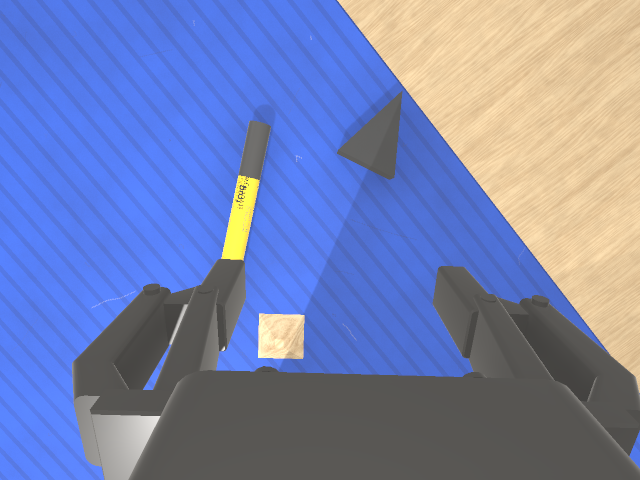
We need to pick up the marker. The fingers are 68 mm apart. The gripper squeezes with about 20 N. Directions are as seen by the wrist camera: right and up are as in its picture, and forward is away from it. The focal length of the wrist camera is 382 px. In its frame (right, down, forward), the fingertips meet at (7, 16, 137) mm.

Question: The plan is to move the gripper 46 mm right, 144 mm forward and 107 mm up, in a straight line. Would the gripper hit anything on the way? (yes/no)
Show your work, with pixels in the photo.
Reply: Path of the gripper's tip: (340, 283) to (391, 115)
Height above the table: 159 mm to 8 mm
Nothing is in the way.
Answer: no

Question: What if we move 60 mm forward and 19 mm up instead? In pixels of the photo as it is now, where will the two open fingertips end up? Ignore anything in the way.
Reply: (268, 230) and (400, 235)

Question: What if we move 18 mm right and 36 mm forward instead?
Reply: (301, 271) and (451, 276)

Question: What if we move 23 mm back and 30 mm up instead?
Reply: (230, 187) and (457, 195)

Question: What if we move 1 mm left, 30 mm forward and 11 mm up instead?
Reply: (255, 248) and (411, 253)

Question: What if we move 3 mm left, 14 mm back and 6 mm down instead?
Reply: (226, 303) and (437, 309)

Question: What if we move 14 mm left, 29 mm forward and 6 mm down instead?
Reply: (225, 286) and (382, 291)

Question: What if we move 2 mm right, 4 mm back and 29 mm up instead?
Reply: (248, 198) and (442, 204)

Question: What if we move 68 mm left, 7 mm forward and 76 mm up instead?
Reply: (68, 76) and (250, 83)
